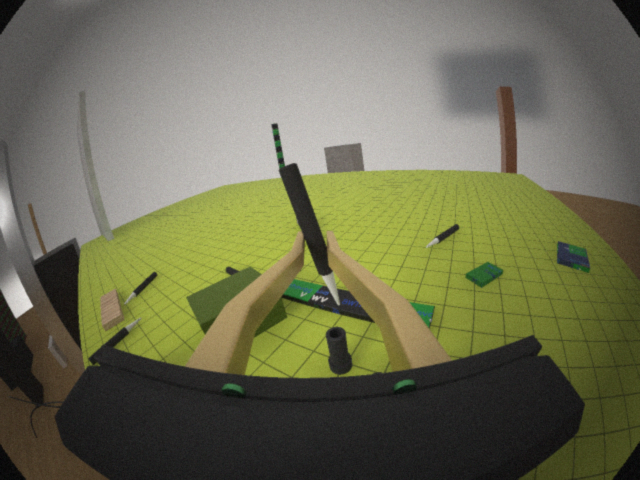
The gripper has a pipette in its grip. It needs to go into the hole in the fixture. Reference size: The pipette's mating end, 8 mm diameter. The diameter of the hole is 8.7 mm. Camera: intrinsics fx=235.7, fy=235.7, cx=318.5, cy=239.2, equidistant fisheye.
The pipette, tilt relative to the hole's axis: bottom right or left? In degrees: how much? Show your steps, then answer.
Bottom at (338, 304)
50 mm back along its center line: (314, 239)
If it were straight, that would be at (328, 236)
The difference has a component of 14.7 px left
At about 1.73 px/mm, that's 14.7 / 1.73 = 8.5 mm
Its top leans asin(8.5 / 50) = 10° that way, so its bottom points right
Answer: Right, 10°

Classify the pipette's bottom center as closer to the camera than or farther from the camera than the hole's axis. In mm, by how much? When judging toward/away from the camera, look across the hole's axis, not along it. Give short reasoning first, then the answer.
Bottom at (338, 304), hole at (335, 333)
Gap along the axis ≈ 11.6 mm
Pushed straight in, it lands at (340, 317)
Its miss has a component of 15.1 px farther from the camera
Scale that way ≈ 0.99 px/mm
Offset = 15.1 / 0.99 = 15.3 mm
Answer: Farther, 15.3 mm

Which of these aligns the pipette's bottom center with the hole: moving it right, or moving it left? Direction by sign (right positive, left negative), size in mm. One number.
-5.1
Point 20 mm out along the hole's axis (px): (331, 310)
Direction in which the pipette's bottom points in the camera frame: [0.32, 0.87, 0.37]
